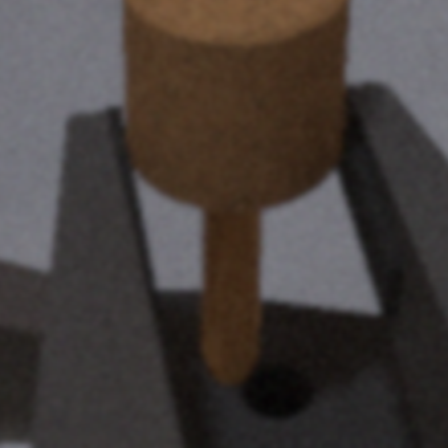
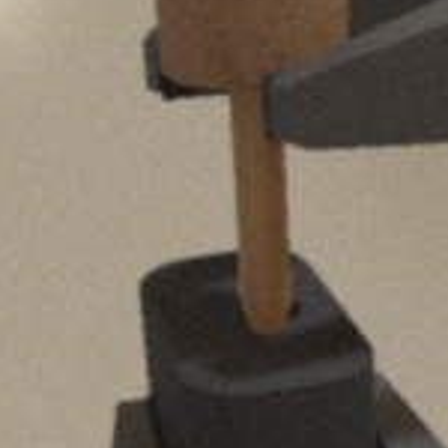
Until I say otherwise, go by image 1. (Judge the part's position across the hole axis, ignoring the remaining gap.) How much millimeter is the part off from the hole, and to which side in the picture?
3.8 mm to the left

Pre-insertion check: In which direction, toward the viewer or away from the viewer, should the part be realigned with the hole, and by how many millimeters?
Toward the viewer, 1.9 mm

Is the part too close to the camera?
No.
